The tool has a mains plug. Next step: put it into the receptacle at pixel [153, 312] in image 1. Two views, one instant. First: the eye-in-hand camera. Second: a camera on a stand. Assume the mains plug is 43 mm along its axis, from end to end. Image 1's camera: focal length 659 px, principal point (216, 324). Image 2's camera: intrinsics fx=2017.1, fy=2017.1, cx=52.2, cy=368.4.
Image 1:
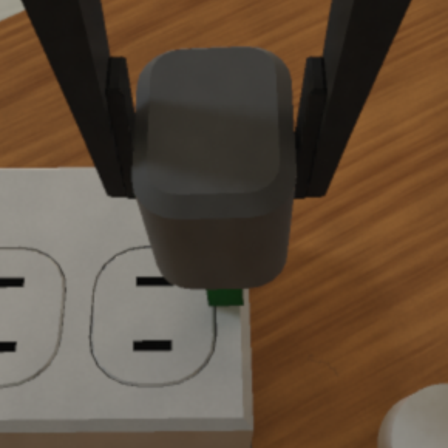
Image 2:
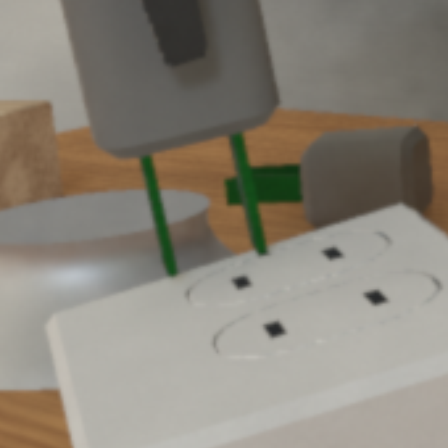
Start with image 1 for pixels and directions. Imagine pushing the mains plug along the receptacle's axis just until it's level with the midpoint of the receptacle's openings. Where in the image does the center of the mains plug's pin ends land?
(225, 273)
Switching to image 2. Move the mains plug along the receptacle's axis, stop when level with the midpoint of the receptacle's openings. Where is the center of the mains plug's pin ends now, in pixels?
(217, 266)
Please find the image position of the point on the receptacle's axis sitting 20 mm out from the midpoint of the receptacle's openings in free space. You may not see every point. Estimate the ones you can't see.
(246, 125)
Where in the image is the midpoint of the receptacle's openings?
(287, 267)
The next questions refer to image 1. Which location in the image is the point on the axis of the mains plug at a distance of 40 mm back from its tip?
(214, 134)
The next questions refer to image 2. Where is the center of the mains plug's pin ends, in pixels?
(215, 261)
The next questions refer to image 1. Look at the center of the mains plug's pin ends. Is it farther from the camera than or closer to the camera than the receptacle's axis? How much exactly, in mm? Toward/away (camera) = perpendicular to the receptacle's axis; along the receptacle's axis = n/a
Farther, 7 mm
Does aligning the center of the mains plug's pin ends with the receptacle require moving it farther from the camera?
No
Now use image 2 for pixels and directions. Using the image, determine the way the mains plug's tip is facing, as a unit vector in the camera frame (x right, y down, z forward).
[0.23, 0.92, 0.30]
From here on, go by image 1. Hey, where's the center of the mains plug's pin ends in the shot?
(225, 271)
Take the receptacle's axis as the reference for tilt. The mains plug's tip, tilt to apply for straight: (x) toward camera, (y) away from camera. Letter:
x
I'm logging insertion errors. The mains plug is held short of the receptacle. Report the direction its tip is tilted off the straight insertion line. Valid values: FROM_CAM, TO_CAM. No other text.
FROM_CAM
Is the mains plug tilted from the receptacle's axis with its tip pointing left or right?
Right
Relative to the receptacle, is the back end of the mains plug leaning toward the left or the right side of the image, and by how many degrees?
Toward the left side, 3 degrees
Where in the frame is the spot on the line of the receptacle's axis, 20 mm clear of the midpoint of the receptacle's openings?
(142, 255)
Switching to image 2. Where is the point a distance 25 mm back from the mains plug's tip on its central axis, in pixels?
(177, 88)
